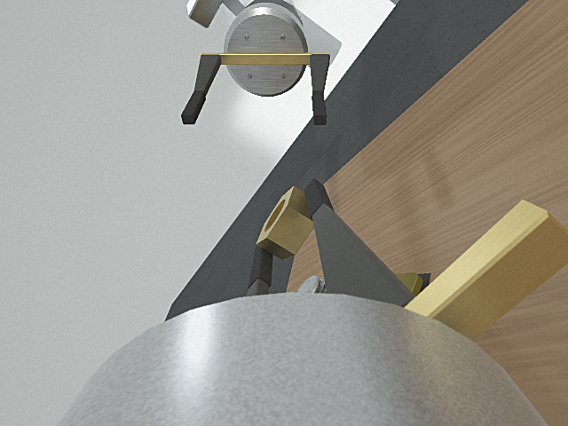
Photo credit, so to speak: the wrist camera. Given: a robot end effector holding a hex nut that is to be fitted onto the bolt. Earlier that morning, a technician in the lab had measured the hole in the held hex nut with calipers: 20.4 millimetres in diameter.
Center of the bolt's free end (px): (305, 289)
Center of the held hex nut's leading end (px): (301, 232)
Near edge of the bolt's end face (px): (310, 294)
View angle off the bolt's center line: 68 degrees
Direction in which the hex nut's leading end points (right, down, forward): [0.84, 0.52, 0.17]
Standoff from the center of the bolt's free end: 21 mm
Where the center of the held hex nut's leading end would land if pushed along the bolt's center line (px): (330, 255)

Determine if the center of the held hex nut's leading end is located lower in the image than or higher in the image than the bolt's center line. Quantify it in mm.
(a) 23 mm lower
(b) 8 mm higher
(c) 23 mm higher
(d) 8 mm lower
c

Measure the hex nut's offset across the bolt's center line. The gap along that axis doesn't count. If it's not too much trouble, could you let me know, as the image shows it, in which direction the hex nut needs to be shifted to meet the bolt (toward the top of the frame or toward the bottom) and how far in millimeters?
Toward the bottom of the frame, 23 mm

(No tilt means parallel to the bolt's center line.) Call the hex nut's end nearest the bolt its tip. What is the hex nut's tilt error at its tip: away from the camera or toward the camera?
The tip is off by 2° toward the camera.

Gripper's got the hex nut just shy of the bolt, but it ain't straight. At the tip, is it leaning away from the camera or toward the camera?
Toward

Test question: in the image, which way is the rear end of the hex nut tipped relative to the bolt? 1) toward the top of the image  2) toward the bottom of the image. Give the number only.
2
